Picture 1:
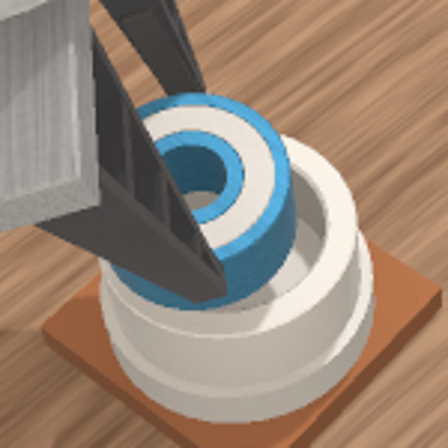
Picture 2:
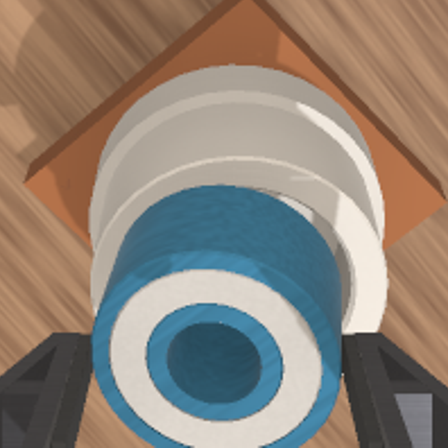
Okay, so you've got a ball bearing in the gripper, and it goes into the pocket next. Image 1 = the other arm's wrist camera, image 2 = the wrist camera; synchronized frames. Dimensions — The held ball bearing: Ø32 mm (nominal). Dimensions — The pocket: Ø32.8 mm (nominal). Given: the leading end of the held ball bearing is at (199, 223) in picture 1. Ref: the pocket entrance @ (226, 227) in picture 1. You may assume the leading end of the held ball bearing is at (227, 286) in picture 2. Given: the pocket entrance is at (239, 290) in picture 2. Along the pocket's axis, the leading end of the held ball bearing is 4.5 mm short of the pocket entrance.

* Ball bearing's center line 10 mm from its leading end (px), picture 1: (191, 192)
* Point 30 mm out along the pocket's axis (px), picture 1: (205, 110)
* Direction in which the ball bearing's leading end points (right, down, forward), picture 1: [0.00, 0.47, 0.88]
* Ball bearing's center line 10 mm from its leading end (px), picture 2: (218, 338)
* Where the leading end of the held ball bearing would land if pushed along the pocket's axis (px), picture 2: (226, 265)
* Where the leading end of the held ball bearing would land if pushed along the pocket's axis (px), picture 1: (202, 239)

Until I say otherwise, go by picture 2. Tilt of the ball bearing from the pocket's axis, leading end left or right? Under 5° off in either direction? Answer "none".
Right

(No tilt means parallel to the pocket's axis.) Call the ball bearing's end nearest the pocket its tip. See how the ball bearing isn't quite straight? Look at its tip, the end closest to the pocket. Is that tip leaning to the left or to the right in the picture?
Right

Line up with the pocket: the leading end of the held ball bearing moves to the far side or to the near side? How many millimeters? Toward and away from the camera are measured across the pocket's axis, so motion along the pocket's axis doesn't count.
Far side, 4.2 mm

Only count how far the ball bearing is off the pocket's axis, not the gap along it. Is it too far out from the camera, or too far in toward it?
Too far in toward the camera, 4.2 mm.

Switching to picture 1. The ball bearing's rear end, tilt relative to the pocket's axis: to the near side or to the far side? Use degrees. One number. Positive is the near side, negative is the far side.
7

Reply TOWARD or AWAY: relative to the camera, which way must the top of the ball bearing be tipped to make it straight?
AWAY
